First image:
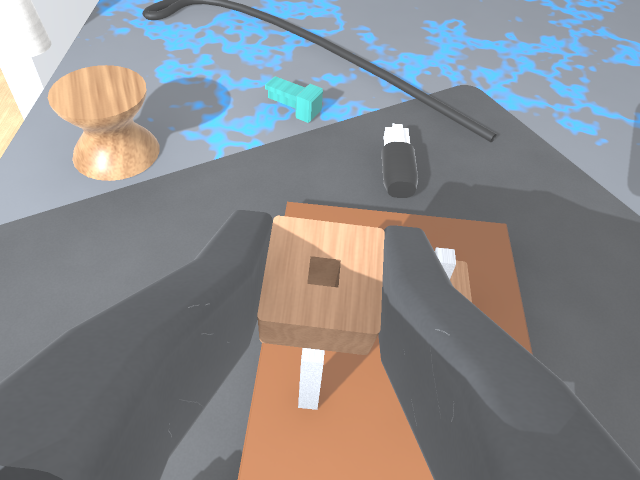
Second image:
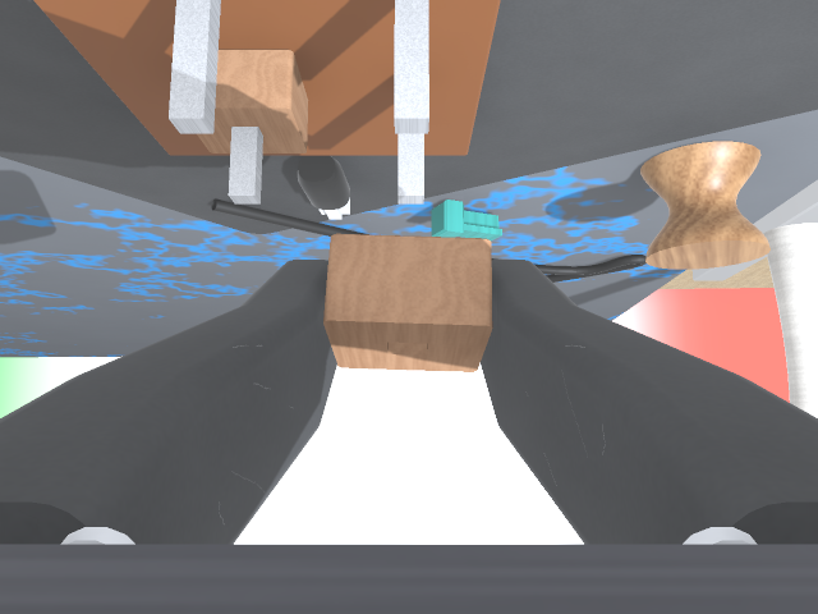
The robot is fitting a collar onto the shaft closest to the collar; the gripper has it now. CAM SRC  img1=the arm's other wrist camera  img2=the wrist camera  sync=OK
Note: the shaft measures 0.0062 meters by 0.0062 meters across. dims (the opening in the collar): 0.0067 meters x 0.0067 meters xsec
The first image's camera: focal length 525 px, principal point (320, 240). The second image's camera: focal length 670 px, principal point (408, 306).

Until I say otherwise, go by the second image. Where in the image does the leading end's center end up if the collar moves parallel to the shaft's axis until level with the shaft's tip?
(410, 126)
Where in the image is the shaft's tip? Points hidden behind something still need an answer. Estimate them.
(411, 126)
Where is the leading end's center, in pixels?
(410, 268)
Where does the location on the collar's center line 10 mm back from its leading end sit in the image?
(408, 323)
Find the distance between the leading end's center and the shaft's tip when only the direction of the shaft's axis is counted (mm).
26.4 mm
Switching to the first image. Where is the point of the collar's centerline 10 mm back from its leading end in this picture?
(322, 280)
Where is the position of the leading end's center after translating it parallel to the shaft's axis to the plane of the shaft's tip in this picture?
(314, 352)
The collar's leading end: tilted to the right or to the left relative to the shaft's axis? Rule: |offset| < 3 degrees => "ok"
ok
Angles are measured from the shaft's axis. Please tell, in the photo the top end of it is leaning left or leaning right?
right
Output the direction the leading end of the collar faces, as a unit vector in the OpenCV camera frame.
[-0.07, 0.49, 0.87]
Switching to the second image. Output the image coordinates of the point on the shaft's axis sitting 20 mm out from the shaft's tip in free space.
(411, 233)
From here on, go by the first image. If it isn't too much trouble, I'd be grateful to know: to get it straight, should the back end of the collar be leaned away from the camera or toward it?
Away
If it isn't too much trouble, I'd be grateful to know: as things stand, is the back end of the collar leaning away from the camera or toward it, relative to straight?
Toward
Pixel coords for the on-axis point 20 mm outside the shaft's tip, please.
(317, 312)
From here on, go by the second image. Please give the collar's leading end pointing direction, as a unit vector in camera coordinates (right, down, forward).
[0.03, -0.93, 0.36]
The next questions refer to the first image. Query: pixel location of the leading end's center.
(319, 298)
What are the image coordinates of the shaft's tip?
(313, 351)
